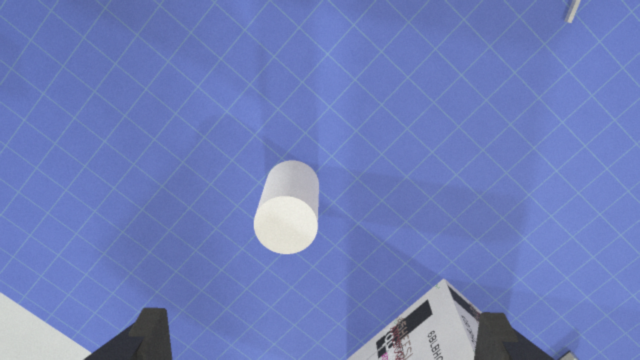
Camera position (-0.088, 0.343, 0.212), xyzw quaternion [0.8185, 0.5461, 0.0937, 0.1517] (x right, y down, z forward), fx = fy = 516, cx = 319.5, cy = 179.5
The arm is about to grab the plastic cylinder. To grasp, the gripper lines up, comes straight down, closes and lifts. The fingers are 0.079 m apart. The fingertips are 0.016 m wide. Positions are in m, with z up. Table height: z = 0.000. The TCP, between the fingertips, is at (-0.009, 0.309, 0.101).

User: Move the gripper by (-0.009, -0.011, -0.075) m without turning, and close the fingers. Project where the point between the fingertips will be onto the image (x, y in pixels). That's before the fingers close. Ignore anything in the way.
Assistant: (288, 208)

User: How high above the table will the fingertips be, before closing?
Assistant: 0.026 m

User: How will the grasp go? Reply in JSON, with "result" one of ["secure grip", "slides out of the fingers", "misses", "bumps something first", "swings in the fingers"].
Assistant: {"result": "secure grip"}

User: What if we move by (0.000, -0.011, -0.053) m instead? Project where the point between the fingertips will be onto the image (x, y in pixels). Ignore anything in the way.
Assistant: (295, 255)

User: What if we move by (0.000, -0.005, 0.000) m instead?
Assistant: (305, 346)

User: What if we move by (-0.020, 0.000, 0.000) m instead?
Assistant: (292, 279)

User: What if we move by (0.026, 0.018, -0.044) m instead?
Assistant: (398, 300)

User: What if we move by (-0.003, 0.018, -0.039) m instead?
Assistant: (370, 238)
